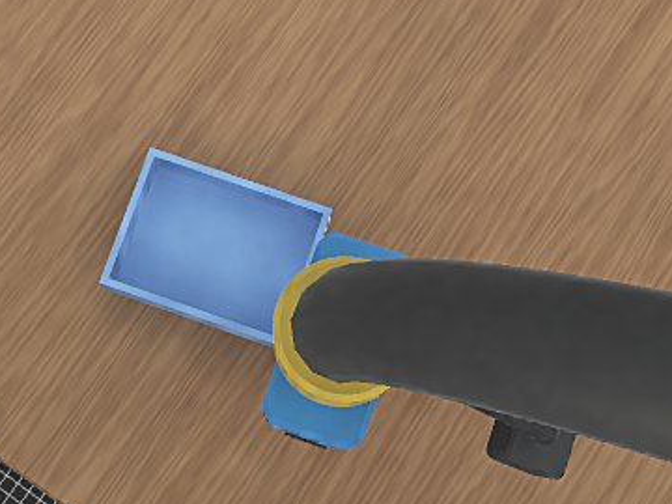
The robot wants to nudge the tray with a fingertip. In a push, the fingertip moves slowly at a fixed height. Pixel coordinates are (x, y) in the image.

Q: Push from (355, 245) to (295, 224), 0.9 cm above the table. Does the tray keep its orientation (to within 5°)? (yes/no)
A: no
